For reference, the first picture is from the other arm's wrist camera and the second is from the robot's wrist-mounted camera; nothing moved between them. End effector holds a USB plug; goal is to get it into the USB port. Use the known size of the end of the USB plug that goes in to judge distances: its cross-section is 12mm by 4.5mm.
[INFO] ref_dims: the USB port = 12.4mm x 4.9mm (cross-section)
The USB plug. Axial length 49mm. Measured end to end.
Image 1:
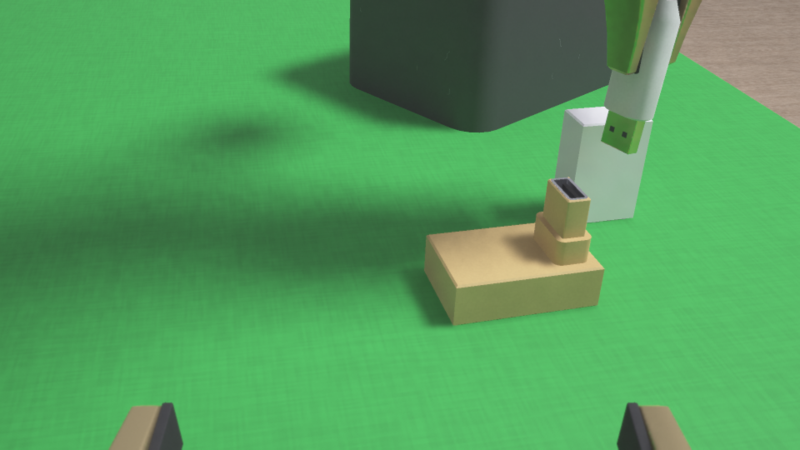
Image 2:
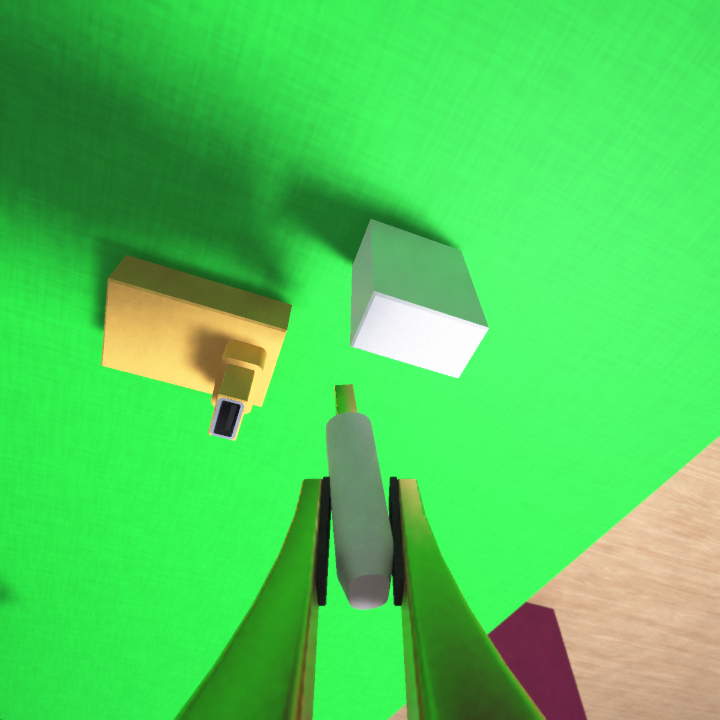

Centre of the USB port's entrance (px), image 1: [569, 188]
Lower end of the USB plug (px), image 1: [618, 147]
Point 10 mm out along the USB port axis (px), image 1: [573, 158]
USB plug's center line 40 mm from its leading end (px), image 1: [650, 26]
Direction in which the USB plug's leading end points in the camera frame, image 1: [-0.13, 0.89, 0.45]
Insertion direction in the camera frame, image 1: [-0.03, 0.86, 0.50]
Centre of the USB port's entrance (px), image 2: [226, 419]
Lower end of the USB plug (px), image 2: [344, 402]
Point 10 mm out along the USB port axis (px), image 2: [218, 447]
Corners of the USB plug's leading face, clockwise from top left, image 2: [334, 384], [353, 383], [353, 419], [335, 421]
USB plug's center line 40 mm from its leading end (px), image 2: [362, 546]
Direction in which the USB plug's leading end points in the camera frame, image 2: [-0.11, -0.60, 0.79]
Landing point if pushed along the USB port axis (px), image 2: [344, 394]
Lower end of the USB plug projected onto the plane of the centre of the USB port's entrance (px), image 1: [616, 156]
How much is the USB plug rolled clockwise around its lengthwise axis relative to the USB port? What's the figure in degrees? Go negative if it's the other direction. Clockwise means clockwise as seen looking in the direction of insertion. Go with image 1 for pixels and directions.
-20
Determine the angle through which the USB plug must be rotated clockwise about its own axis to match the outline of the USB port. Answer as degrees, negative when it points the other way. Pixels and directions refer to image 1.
20
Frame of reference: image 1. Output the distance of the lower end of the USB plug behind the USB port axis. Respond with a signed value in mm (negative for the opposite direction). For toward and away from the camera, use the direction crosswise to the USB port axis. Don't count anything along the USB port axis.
29
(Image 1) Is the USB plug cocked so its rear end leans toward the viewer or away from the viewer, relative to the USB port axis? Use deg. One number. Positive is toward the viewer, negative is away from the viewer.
-5
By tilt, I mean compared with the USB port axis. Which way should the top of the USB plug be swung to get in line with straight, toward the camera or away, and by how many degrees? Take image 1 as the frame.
Toward the camera, 5°
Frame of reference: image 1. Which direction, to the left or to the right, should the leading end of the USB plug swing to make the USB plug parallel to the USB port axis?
Right
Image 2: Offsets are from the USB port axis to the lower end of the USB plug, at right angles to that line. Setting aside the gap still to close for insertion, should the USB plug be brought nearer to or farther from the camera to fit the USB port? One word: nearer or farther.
farther
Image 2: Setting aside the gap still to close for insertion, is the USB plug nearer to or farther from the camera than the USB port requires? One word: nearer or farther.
nearer
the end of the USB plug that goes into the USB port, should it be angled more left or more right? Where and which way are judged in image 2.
right
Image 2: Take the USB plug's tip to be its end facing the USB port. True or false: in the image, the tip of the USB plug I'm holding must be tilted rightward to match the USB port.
True
